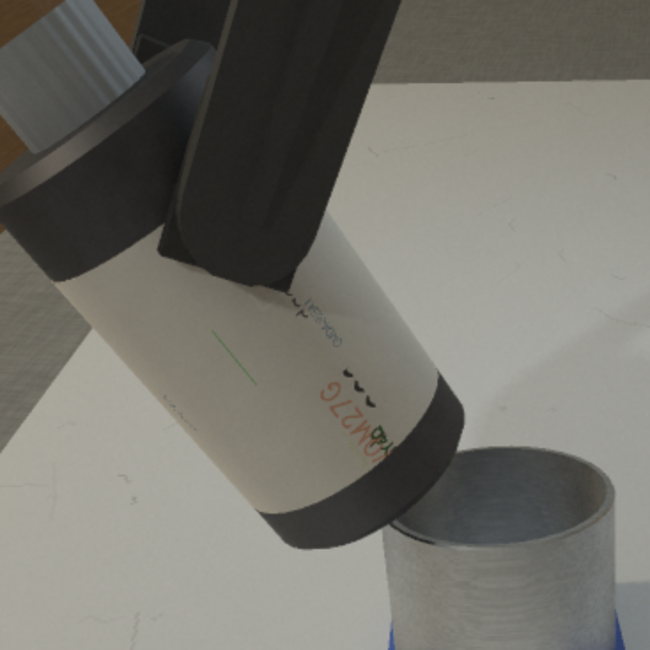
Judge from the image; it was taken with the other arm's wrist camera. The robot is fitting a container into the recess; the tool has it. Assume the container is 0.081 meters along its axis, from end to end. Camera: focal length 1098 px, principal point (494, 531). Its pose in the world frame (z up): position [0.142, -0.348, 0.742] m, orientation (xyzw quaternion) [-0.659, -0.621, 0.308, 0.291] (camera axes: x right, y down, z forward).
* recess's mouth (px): (496, 492)
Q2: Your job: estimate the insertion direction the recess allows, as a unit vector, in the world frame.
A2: [0.21, 0.00, -0.98]
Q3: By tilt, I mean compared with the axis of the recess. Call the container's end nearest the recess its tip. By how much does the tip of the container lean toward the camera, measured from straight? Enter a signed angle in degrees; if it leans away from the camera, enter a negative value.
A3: -7.2°
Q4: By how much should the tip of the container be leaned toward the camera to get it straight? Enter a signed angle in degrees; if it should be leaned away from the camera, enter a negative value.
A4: 7.2°
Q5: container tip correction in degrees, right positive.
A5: -28.0
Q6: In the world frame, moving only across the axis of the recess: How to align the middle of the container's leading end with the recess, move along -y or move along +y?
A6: +y
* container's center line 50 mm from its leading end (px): (182, 230)
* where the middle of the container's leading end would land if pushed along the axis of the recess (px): (380, 520)
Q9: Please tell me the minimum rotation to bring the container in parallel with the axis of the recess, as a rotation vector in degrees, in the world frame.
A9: [-27, -8, -6]
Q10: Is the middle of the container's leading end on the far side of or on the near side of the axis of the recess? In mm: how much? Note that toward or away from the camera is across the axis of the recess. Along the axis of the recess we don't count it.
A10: near side, 7.6 mm
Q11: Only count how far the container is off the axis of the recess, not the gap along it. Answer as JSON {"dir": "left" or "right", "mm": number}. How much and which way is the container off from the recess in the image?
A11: {"dir": "left", "mm": 20.7}
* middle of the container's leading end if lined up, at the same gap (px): (494, 448)
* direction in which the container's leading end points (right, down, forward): [0.50, 0.68, 0.53]
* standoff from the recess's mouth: 8.6 mm
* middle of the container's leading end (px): (375, 475)
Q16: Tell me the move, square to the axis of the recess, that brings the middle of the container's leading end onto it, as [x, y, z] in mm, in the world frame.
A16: [-8.5, 20.3, -1.8]
